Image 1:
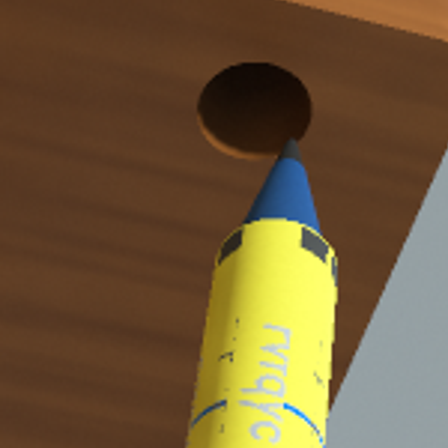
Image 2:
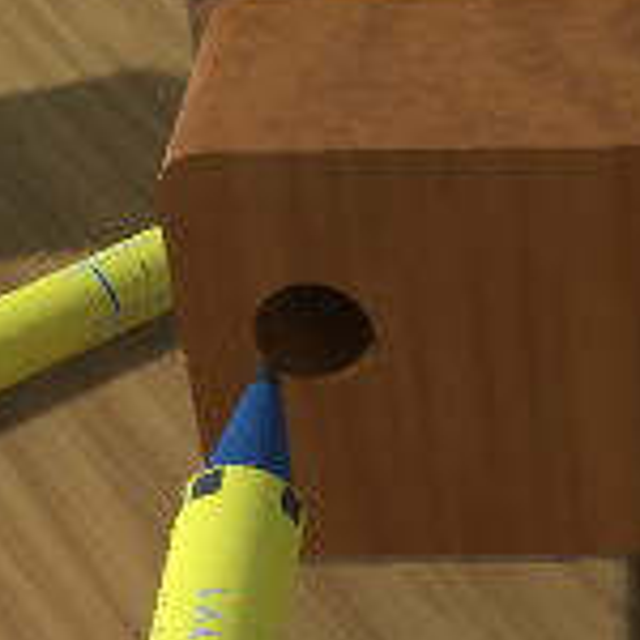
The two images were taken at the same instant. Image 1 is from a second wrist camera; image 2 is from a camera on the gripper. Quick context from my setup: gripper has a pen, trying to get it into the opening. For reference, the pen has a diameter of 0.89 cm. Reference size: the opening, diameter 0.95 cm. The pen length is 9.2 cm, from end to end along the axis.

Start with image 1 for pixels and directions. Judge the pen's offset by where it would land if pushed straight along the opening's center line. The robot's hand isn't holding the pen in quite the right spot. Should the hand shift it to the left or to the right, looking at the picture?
It should shift it to the left.
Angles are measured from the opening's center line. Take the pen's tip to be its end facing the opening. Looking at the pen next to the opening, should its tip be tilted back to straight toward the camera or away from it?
Its tip should be tilted back toward the camera.
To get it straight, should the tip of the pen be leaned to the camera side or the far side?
Lean it 2° to the camera side.
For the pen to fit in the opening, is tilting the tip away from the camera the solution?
No
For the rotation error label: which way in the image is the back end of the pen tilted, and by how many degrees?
Left, 5°
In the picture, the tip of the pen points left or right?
right
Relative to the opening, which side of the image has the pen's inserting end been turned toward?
Right
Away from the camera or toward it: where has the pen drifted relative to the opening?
Toward it
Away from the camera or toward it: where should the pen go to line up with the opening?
Away from it
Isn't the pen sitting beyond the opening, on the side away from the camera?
No
